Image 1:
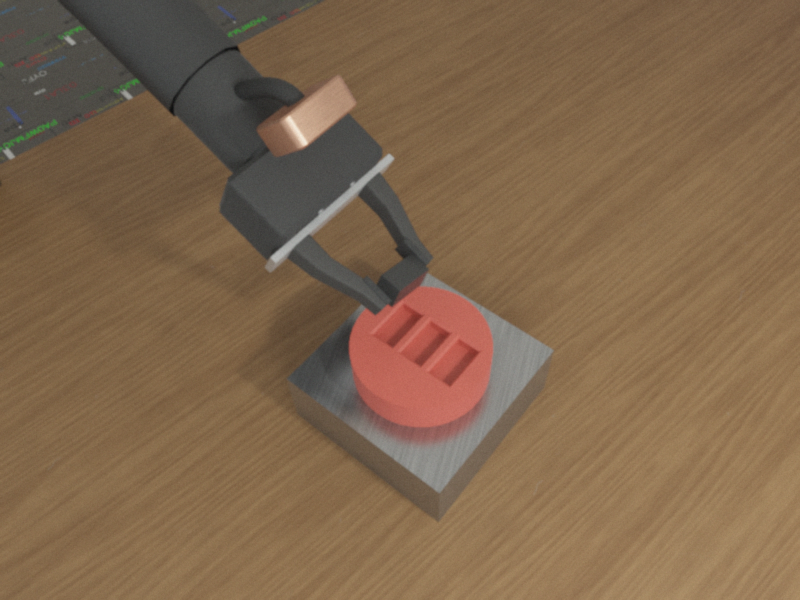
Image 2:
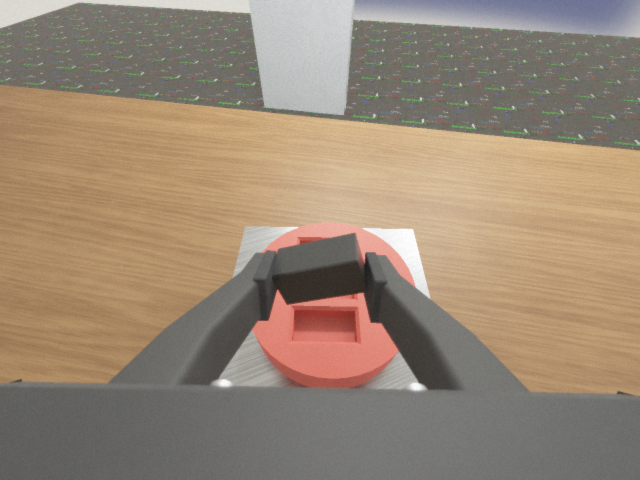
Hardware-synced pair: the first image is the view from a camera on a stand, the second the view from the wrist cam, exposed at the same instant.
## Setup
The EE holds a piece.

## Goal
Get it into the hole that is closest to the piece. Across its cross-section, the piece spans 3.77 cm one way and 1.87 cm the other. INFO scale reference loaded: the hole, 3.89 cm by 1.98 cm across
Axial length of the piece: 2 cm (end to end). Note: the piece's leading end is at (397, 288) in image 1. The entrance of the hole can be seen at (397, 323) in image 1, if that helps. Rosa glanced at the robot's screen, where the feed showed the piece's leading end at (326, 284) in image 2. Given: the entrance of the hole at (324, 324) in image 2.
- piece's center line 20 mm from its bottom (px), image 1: (405, 271)
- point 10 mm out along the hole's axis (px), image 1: (397, 316)
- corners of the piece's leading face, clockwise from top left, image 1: (373, 292), (402, 271), (419, 285), (391, 307)
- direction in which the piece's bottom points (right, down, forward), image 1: [-0.34, 0.63, 0.70]
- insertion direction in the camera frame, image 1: [0.03, 0.59, 0.81]
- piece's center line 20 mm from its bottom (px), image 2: (313, 253)
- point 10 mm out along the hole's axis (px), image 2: (325, 317)
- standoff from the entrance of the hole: 47.6 mm
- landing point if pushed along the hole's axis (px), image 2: (324, 322)
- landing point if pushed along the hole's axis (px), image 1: (399, 324)
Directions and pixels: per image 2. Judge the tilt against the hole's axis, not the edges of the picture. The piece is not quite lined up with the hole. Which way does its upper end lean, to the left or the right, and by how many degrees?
To the left, 18.4°
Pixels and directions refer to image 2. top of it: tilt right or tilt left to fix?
right
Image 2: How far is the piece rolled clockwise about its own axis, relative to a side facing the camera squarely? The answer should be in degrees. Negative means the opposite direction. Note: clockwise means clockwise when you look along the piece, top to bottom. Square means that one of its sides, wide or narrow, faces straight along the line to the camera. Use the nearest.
18.9
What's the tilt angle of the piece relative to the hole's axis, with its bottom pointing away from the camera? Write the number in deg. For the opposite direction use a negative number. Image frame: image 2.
-12.2
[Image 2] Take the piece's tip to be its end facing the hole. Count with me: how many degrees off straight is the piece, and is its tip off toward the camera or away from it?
12.2 degrees, toward the camera.
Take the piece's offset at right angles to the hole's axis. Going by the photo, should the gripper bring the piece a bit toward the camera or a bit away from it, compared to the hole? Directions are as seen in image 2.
A bit toward the camera, 1.1 mm.
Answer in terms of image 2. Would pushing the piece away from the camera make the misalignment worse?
Yes
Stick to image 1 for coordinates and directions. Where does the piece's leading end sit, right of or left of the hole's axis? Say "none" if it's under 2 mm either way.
none
